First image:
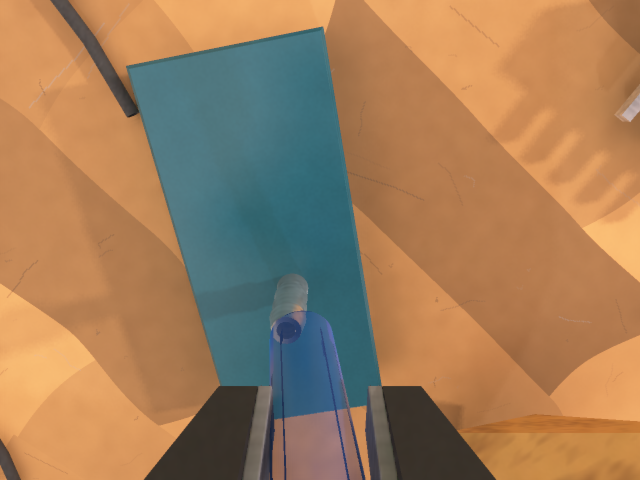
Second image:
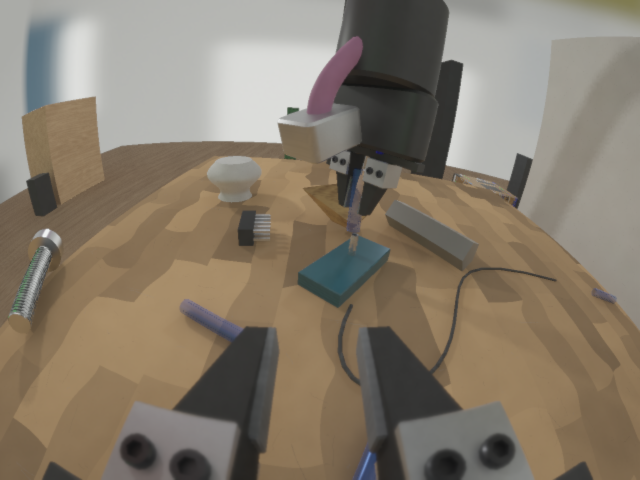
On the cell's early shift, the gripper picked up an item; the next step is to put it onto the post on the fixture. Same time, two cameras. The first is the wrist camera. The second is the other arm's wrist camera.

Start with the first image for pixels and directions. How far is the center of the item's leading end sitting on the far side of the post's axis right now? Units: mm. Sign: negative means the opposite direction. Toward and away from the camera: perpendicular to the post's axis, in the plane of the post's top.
-0.6
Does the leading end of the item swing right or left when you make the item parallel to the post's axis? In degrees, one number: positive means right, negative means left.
7
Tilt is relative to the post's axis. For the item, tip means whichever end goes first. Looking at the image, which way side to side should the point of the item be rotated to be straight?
Right
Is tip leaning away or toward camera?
toward
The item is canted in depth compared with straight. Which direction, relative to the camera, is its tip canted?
Toward the camera
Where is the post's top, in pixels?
(286, 330)
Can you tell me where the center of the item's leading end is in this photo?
(301, 336)
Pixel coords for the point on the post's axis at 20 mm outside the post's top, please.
(274, 409)
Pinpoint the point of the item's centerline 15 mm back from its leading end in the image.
(308, 403)
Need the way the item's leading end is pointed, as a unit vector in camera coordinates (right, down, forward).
[-0.11, -0.39, 0.91]
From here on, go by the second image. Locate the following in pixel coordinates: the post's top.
(355, 234)
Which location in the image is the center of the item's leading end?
(352, 230)
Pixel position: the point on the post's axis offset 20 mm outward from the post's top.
(359, 211)
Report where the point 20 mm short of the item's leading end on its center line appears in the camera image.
(356, 205)
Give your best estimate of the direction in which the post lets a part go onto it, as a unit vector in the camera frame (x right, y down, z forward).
[-0.09, 0.86, 0.50]
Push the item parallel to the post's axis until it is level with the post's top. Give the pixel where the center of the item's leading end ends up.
(352, 233)
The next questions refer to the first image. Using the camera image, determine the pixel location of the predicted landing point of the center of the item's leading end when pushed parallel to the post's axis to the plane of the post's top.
(301, 329)
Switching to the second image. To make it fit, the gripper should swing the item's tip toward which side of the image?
Left
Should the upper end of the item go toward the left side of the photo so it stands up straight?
No
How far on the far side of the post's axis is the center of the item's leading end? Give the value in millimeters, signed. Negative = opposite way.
1.4
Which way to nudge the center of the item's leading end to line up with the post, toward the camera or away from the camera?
Toward
